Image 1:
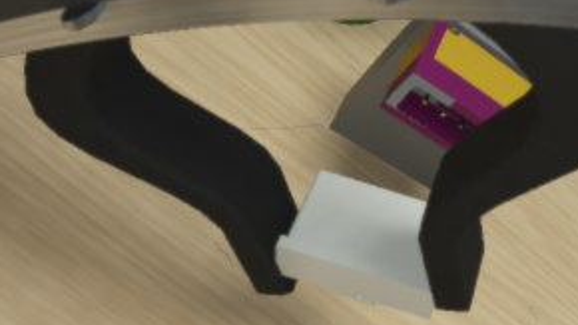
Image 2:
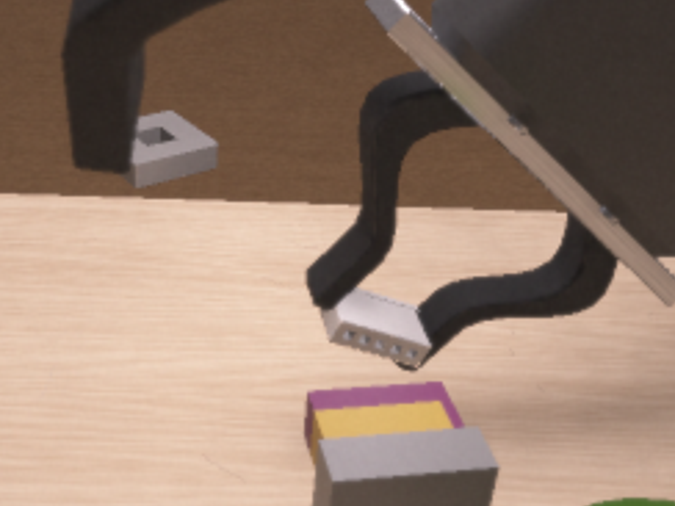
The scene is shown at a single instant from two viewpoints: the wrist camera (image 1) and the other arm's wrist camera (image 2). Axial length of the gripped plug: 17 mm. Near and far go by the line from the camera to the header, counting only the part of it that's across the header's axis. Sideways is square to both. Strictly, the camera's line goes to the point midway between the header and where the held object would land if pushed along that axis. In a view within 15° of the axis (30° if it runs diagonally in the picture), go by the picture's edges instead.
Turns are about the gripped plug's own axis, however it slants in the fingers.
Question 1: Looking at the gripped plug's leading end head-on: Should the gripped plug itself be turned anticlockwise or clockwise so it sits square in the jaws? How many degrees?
Clockwise, 20°
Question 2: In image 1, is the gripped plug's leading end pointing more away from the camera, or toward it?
Away
